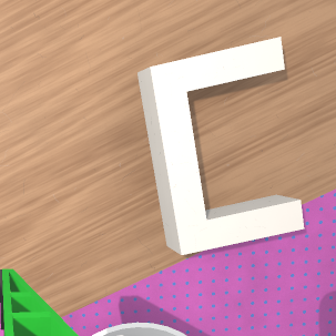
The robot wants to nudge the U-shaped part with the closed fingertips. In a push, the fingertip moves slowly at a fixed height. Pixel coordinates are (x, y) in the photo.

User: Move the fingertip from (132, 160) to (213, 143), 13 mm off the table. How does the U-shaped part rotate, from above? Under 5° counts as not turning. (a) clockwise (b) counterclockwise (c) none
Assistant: a
